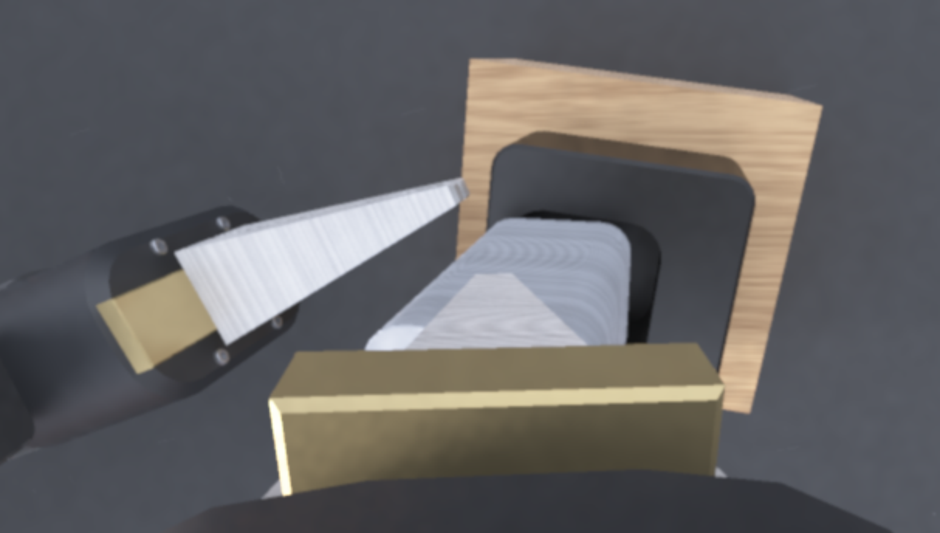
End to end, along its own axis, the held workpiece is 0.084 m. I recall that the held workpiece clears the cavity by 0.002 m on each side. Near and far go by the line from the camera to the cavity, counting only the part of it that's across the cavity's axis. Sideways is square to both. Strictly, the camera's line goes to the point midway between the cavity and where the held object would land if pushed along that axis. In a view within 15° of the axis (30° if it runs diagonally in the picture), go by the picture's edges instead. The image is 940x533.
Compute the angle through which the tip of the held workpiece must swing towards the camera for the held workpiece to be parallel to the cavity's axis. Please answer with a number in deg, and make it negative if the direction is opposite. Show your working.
If it were straight, the held workpiece would be seen about 20° from end-on
It's seen about 20° from end-on
Its tail end leans 20 - 20 = 0°
Answer: 0
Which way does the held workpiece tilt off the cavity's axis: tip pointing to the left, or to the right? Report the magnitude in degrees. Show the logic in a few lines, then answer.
Tip at [556, 291]
10 mm back along its center line: [550, 302]
If it were straight, that would be at [550, 302]
The difference has a component of 0.0 px to the left
At about 3.79 px/mm, that's 0.0 / 3.79 = 0.0 mm
Its tail end leans asin(0.0 / 10) = 0° that way
Answer: 0°
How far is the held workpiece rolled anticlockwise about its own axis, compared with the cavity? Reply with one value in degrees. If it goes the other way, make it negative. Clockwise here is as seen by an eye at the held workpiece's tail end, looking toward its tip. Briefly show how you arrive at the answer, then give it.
Across its tip, its midline runs from [486, 286] to [628, 295]
Matched to the cavity, that would run from [486, 279] to [627, 302]
So it's rolled about 6° anticlockwise
Answer: 6
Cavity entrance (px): [578, 291]
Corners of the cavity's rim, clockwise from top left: [511, 205], [667, 228], [642, 372], [497, 348]
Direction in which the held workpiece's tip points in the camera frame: [0.14, -0.34, 0.93]
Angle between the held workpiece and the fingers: 14°
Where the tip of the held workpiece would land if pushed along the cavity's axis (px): [560, 283]
